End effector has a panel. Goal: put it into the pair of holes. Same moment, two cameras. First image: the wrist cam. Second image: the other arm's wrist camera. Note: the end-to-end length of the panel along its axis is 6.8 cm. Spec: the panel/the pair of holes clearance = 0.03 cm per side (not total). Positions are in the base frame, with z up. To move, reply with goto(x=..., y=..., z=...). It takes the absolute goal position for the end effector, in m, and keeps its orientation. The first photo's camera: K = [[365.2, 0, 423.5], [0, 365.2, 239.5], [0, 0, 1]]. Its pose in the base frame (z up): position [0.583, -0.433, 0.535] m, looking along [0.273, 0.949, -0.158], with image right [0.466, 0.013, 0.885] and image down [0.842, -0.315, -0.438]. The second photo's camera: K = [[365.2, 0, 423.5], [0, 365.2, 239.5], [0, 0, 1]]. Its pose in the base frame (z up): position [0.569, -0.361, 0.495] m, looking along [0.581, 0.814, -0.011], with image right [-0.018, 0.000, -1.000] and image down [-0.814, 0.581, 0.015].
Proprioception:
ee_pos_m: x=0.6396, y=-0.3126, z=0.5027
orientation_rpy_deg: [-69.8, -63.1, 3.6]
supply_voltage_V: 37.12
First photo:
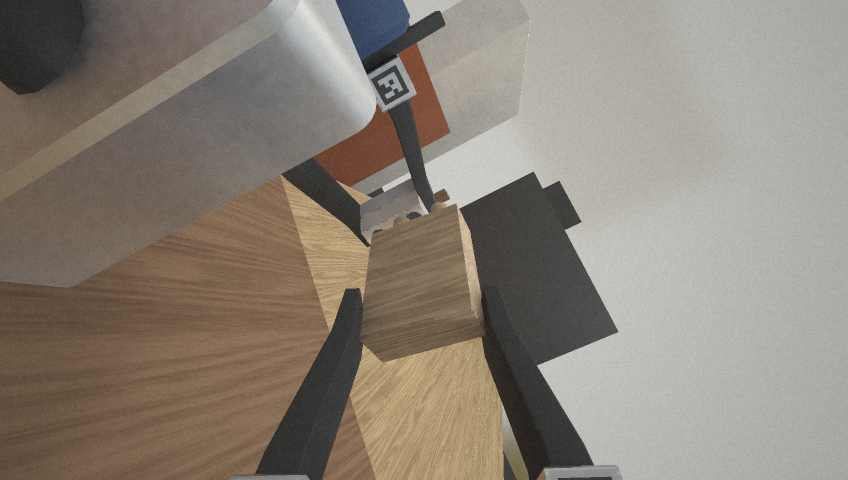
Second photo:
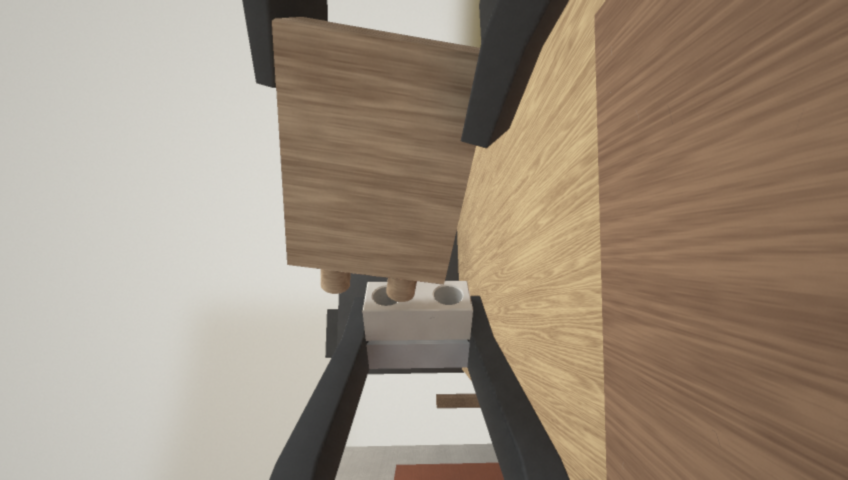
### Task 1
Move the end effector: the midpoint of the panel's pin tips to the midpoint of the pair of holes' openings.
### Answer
goto(x=0.6416, y=-0.3049, z=0.4878)
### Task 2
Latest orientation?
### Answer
[-69.8, -63.1, 3.6]
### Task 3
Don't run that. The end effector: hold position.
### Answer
goto(x=0.6396, y=-0.3126, z=0.5027)
